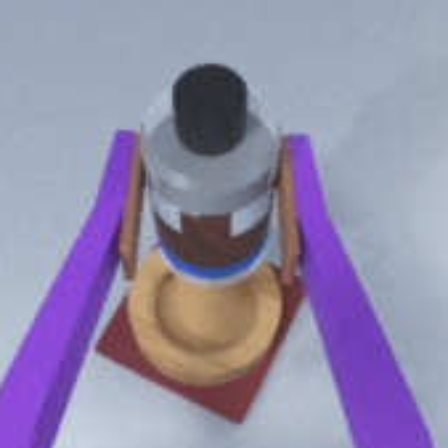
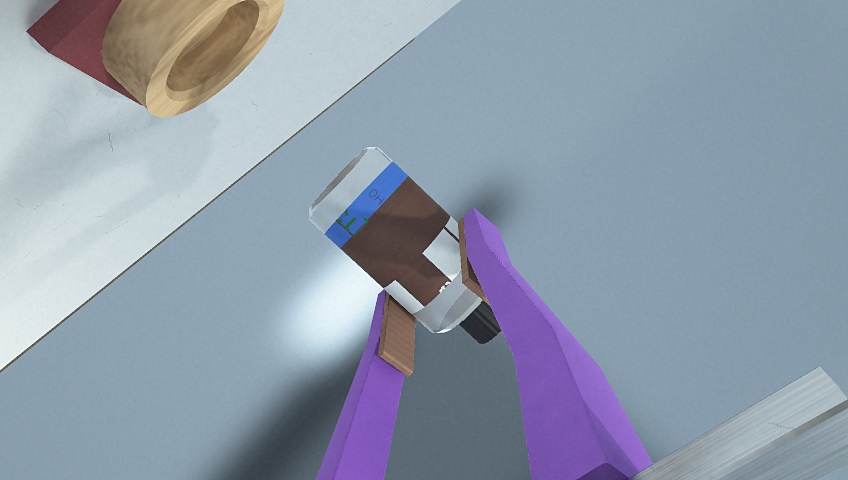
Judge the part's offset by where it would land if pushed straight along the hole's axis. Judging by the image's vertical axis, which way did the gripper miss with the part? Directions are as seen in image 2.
Down

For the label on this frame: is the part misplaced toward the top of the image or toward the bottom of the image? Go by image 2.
Bottom

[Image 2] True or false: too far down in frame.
True
